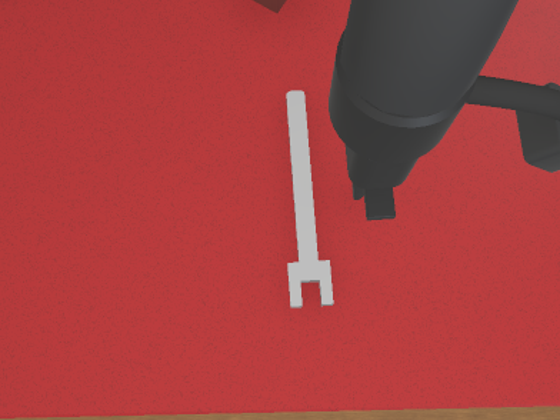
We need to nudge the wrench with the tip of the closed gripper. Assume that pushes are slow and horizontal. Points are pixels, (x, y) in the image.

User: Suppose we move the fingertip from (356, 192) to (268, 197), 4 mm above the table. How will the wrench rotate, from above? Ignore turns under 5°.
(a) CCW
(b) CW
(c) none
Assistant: a
